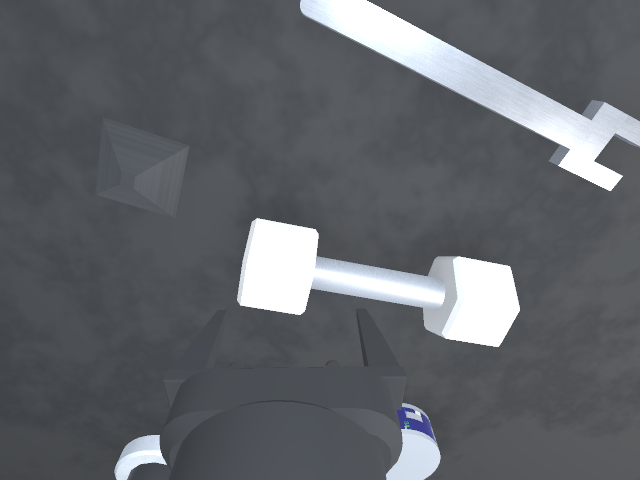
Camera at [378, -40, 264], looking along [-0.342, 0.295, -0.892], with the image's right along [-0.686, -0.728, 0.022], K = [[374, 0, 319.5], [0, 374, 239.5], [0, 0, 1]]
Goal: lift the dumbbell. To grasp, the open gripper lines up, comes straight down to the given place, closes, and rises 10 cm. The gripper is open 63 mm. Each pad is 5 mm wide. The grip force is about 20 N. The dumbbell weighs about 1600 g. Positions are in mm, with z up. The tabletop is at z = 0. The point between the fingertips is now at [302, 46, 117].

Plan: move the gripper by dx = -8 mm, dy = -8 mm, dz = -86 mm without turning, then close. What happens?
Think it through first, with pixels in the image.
Open fingertips: [268, 235] and [359, 235]
Their height above the table: 31 mm
Way in: a finger hits the dumbbell at [258, 254].
Answer: A finger hits the dumbbell on the way in.
